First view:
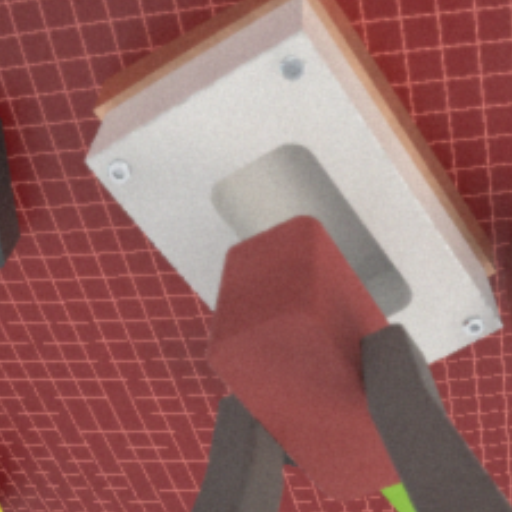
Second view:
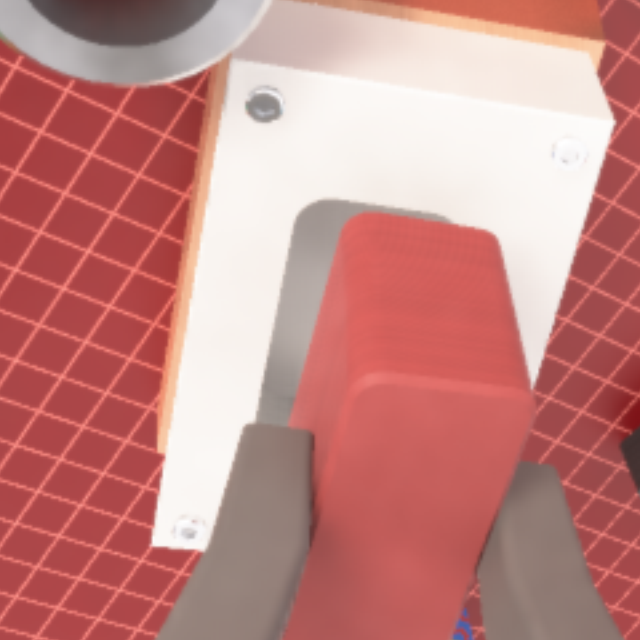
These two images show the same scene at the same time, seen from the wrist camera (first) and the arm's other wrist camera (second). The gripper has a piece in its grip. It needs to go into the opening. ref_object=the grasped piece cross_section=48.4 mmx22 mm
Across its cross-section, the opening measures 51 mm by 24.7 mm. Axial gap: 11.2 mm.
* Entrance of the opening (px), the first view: (315, 249)
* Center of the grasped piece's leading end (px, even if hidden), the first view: (324, 311)
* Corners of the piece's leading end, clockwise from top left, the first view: (224, 251), (310, 211), (416, 365), (337, 396)
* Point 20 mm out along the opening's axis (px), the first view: (318, 306)
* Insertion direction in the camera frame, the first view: [-0.10, -0.42, 0.90]
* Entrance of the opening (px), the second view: (352, 348)
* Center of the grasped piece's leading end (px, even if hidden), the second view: (385, 356)
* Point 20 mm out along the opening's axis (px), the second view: (351, 441)
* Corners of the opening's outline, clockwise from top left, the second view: (299, 193), (469, 218), (399, 484), (245, 468)
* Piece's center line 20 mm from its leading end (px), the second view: (393, 462)
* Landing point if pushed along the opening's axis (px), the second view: (384, 307)
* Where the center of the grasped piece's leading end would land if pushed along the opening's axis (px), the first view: (322, 280)
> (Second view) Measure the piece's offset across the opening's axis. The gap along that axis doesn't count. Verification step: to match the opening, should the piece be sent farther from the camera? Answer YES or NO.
YES
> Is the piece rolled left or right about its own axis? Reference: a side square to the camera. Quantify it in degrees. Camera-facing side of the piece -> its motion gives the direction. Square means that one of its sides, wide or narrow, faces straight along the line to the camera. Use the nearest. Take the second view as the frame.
17° right
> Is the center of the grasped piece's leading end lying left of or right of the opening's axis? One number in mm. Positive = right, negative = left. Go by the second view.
5
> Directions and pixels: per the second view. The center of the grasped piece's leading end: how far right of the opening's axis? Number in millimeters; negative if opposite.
5
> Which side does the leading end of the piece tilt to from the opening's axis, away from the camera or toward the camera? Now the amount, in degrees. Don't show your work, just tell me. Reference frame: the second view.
2° toward
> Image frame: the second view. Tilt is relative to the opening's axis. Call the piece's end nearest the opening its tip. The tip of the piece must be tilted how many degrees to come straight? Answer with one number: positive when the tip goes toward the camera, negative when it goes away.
-2°
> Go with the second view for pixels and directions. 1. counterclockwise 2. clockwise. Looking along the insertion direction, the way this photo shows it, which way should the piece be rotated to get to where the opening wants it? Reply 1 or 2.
1
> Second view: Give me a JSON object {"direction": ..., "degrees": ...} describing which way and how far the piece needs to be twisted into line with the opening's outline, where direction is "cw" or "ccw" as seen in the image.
{"direction": "ccw", "degrees": 2}
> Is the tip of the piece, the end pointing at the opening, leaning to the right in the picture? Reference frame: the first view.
Yes
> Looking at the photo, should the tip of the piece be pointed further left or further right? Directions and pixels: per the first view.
It should be pointed further left.
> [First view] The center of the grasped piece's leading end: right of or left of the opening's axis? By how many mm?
1 mm right
